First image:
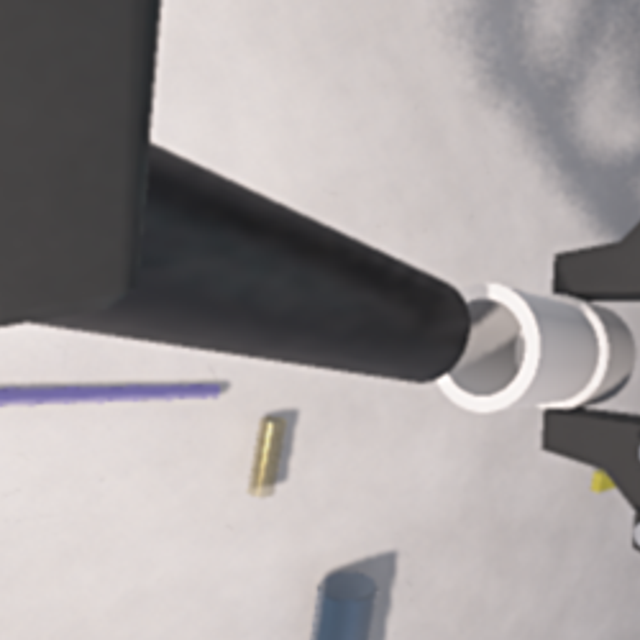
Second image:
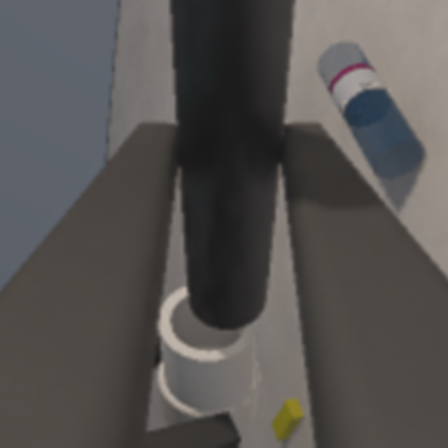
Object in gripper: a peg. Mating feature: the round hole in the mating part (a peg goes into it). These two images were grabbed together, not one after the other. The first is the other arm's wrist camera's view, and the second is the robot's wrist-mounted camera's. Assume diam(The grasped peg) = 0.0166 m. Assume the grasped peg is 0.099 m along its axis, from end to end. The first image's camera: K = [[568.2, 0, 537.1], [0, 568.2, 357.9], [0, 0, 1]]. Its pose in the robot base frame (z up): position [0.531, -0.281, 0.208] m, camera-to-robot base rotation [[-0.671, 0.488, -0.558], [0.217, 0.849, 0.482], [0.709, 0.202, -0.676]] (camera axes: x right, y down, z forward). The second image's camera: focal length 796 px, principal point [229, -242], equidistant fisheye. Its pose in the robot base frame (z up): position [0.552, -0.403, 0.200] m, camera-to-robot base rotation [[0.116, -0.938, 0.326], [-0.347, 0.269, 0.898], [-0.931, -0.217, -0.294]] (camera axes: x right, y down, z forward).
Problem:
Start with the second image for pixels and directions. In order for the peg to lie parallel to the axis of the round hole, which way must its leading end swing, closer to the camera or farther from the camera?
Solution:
closer

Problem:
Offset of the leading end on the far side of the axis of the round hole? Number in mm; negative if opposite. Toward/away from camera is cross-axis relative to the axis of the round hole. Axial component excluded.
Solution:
-0.7

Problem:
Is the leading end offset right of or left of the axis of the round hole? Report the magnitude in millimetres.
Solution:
right, 4.0 mm

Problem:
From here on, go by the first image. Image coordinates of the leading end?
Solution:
[424, 330]

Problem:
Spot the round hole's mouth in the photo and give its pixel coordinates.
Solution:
[481, 347]

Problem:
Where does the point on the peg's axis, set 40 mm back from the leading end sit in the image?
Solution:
[170, 252]

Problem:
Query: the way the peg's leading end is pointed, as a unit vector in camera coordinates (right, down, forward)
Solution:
[0.39, 0.13, 0.91]

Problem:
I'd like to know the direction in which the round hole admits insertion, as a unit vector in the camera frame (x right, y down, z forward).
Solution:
[0.44, 0.02, 0.90]

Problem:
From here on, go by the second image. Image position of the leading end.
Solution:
[227, 296]

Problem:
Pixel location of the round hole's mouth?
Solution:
[208, 320]

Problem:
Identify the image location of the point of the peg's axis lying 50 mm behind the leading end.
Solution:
[229, 170]

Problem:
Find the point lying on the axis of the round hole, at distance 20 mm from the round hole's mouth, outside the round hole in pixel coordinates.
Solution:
[207, 272]

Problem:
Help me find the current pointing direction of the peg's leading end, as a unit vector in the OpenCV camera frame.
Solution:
[-0.01, 0.90, 0.43]

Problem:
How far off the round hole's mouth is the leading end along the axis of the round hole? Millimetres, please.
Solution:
11.4 mm

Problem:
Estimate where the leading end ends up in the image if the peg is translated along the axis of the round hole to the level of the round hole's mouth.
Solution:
[226, 322]

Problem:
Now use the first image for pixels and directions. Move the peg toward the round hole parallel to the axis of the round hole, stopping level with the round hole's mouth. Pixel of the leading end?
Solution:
[465, 334]

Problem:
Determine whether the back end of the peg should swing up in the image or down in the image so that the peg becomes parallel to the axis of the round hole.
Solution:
down

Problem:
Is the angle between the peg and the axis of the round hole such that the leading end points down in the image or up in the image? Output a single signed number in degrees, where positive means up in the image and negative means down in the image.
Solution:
-7
